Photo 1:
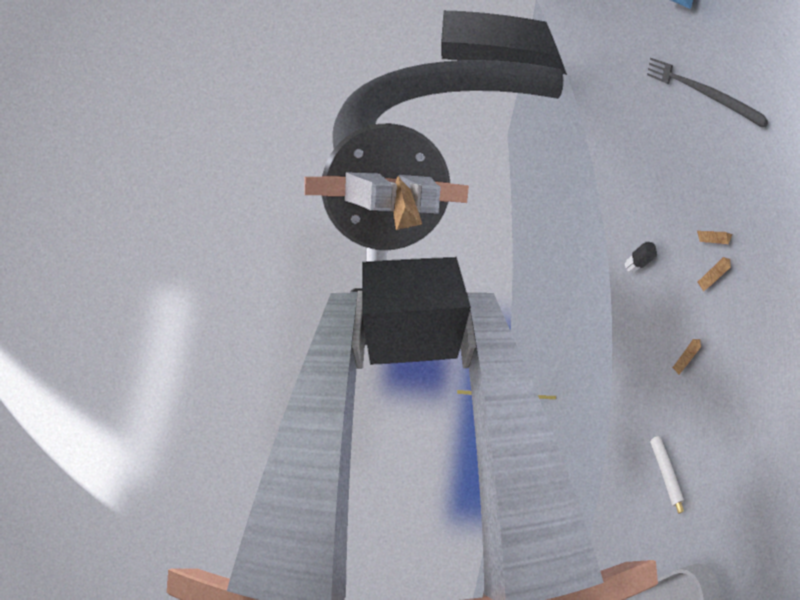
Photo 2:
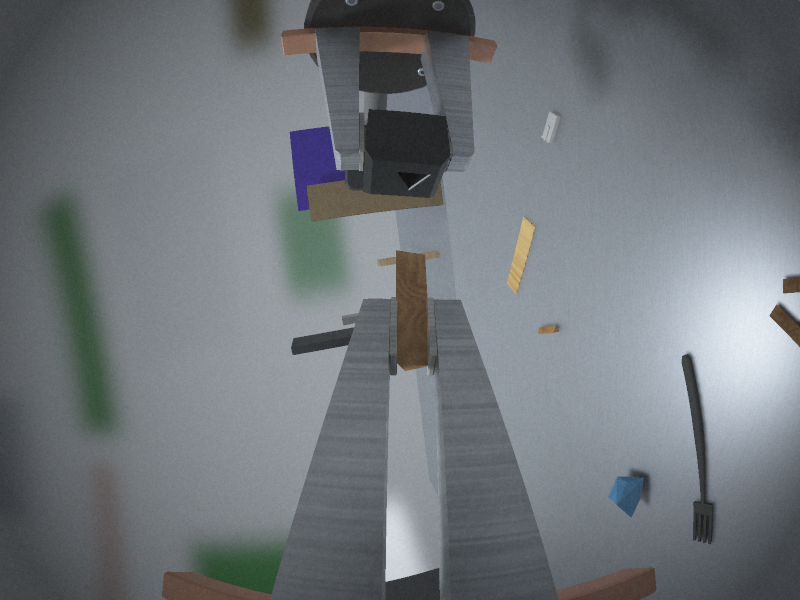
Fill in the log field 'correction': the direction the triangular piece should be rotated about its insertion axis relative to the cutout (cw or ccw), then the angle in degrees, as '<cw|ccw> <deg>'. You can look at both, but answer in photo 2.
ccw 10

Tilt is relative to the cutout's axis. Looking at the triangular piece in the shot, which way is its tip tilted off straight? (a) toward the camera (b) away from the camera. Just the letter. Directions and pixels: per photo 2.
b

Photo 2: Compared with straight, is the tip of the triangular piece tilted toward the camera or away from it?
The tip is tilted 9° away from the camera.

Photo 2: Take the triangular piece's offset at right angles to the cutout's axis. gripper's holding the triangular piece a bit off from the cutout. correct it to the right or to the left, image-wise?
to the right

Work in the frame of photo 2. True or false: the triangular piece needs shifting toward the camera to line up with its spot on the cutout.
True

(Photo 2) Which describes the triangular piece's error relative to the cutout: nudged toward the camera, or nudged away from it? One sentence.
It's nudged away from the camera.

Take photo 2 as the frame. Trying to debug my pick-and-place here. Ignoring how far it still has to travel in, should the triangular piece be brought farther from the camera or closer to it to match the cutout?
Closer
